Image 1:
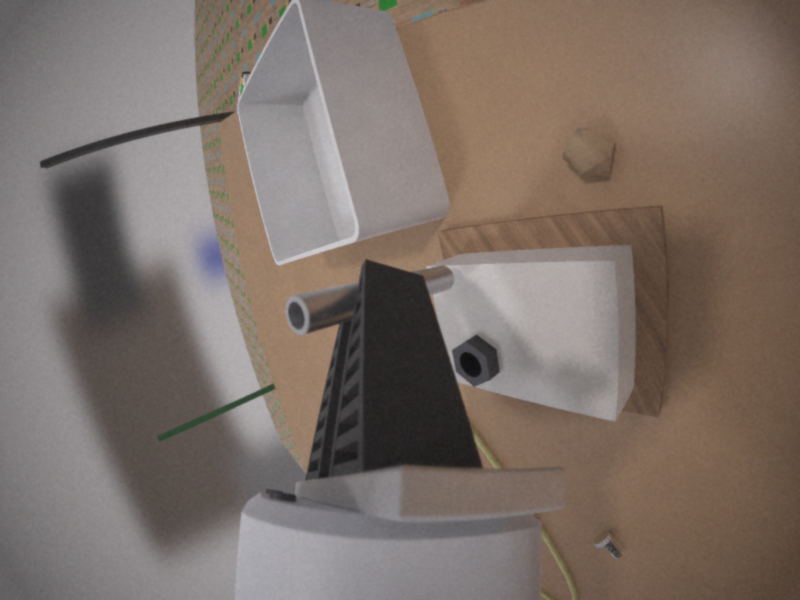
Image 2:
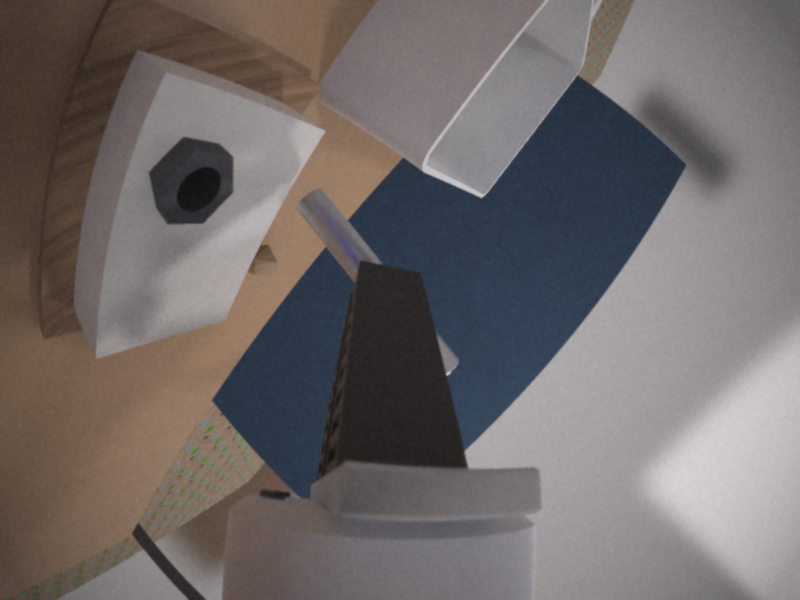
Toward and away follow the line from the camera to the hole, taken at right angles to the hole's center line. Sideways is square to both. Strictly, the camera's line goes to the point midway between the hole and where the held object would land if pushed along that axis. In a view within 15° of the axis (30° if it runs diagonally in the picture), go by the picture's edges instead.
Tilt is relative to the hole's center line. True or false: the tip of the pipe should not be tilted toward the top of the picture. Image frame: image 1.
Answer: False
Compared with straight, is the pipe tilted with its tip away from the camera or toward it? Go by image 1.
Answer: It's tilted with its tip away from the camera.
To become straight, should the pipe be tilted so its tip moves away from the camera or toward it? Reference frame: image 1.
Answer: It should be tilted so its tip moves toward the camera.
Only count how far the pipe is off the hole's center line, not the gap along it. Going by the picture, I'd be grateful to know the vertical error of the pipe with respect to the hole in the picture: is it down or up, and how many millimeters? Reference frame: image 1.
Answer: Up, 36 mm
